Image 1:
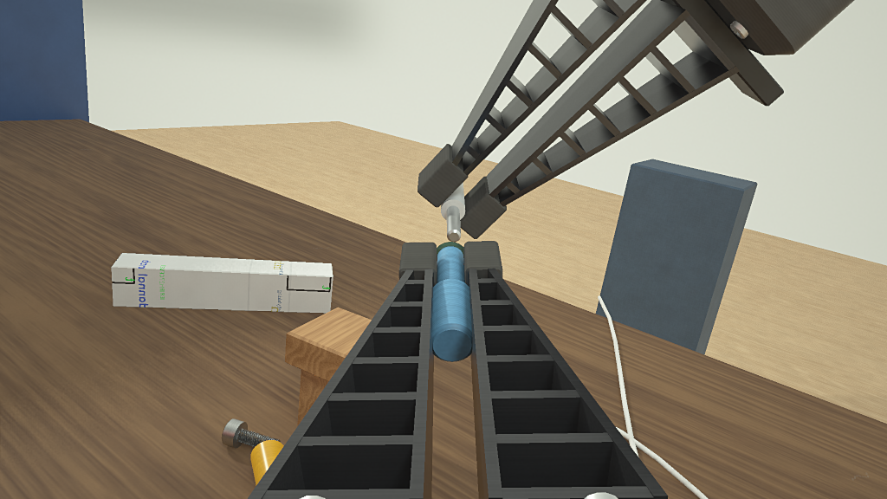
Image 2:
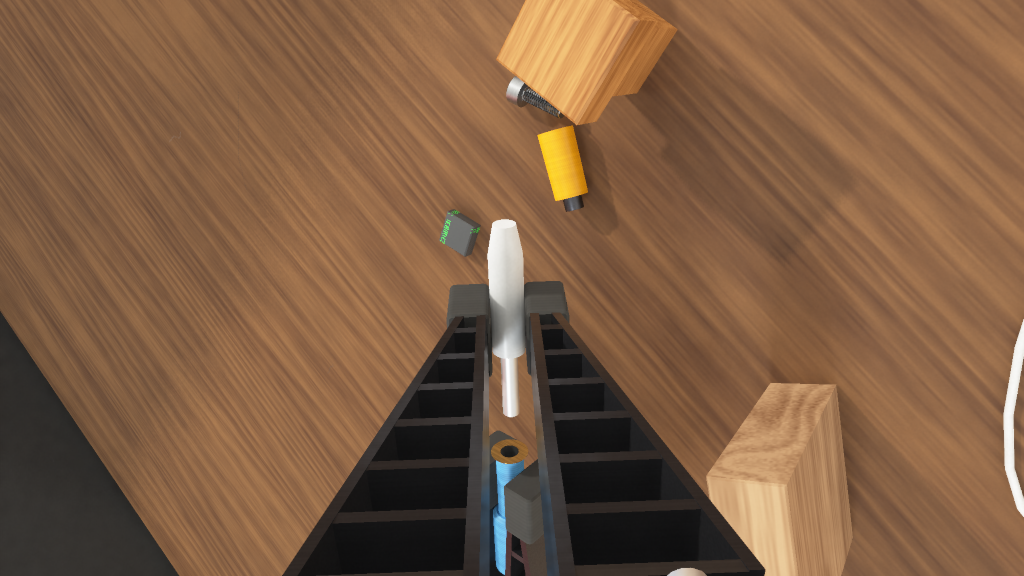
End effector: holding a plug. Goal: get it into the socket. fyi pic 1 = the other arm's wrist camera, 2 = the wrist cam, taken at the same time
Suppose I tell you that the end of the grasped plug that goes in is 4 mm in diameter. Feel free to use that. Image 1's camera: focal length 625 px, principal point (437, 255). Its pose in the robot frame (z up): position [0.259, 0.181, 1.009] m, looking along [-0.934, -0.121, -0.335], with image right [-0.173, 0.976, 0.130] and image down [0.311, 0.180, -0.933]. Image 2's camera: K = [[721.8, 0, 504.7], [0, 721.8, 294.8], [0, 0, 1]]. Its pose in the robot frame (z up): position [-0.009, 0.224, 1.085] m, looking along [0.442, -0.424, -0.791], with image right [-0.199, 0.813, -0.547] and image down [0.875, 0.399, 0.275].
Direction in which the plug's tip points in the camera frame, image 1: [-0.01, 0.47, -0.88]

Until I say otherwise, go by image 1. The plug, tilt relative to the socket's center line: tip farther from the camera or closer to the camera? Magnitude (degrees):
0°
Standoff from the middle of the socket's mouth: 12.1 mm
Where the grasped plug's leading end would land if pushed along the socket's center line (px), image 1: (454, 257)
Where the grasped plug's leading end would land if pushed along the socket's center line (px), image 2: (512, 453)
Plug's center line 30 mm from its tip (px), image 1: (452, 195)
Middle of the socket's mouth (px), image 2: (509, 451)
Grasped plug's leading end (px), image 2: (511, 413)
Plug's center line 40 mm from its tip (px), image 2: (505, 261)
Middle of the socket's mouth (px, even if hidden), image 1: (450, 257)
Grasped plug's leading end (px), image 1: (453, 236)
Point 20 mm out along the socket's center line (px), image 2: (506, 384)
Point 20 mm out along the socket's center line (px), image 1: (449, 225)
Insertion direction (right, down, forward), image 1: [-0.01, 0.47, -0.88]

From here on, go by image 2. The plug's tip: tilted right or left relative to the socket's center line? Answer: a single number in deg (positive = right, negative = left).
0

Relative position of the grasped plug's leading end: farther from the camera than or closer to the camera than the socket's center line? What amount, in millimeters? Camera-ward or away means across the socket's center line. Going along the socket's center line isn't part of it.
Closer, 0.8 mm
